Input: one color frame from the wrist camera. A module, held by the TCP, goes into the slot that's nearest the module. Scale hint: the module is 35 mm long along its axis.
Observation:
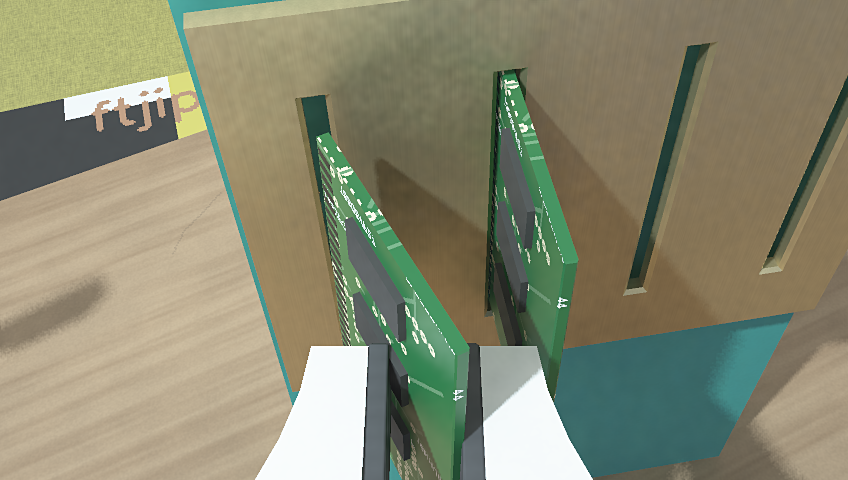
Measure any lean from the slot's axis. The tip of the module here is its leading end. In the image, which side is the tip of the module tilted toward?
Left

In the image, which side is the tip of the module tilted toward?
Left

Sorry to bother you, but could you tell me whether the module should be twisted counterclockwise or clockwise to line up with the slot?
Counterclockwise

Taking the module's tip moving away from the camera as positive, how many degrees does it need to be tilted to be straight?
-3°
